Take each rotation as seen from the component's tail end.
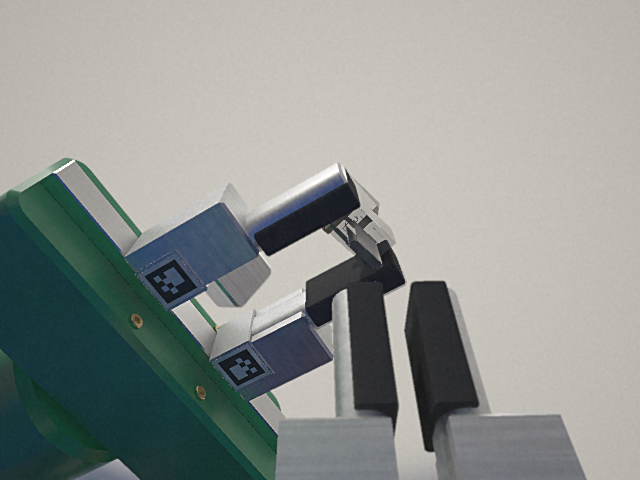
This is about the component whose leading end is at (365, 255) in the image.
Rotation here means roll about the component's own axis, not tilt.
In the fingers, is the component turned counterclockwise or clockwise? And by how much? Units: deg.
15° clockwise
